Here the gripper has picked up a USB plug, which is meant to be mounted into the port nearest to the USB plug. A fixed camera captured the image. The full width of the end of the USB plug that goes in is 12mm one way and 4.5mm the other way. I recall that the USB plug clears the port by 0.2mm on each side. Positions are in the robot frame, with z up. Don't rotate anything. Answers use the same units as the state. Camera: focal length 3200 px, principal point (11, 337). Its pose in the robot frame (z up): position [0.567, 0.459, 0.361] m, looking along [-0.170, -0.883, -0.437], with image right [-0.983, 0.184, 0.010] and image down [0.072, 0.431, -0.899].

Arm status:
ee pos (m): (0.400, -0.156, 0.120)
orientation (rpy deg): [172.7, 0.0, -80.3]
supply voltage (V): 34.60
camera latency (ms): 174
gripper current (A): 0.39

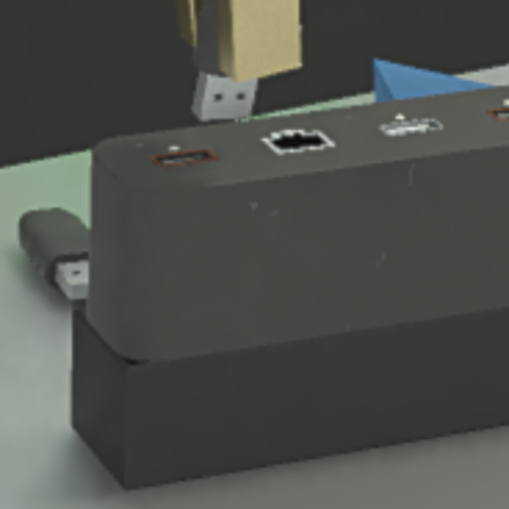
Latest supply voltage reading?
34.60 V
